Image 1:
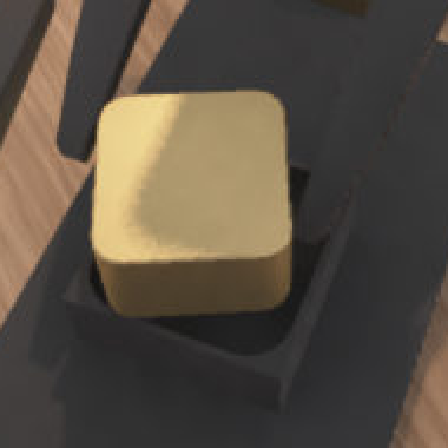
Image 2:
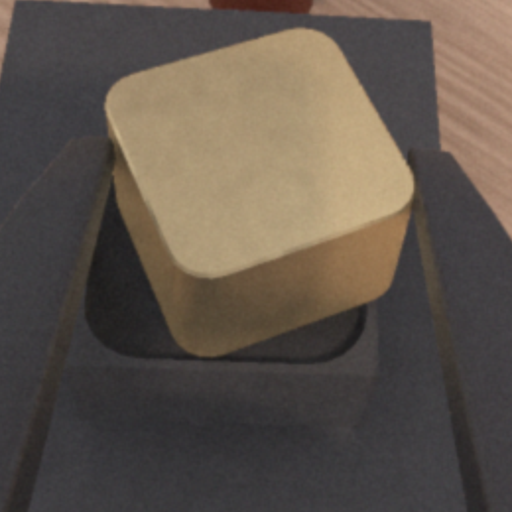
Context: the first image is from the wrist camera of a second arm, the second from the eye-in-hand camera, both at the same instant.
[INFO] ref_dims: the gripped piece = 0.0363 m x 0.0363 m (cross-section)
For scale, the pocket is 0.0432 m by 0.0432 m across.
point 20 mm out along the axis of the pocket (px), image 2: (232, 165)
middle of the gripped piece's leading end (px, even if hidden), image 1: (199, 231)
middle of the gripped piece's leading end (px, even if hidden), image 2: (253, 232)
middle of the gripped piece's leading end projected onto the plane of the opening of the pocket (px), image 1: (199, 233)
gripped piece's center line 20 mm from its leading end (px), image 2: (257, 159)
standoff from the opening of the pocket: 1.1 mm

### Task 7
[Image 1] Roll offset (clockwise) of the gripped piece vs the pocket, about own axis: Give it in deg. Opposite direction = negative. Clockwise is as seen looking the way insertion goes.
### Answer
-24

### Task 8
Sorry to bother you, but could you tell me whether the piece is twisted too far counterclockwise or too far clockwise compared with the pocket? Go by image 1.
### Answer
Counterclockwise
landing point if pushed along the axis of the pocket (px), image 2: (253, 236)
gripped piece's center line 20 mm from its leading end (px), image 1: (193, 183)
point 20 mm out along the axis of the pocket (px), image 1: (211, 189)
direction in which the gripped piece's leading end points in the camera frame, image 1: [-0.04, 0.60, 0.80]

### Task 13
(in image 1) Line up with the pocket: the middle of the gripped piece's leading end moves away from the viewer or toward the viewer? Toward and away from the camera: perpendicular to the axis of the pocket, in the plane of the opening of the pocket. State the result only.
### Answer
toward

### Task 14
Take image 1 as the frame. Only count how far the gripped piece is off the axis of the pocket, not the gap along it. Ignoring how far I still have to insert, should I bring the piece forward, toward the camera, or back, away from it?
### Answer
I should bring it forward.
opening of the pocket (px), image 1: (216, 237)

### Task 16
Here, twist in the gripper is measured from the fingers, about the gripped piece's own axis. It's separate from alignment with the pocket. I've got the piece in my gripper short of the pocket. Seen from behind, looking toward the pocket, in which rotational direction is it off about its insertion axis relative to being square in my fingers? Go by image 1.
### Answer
Counter-clockwise

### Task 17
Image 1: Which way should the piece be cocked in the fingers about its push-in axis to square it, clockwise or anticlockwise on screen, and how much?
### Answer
clockwise, 24°
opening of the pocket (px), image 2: (230, 237)

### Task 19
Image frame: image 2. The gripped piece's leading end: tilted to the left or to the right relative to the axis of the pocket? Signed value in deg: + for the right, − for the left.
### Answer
0
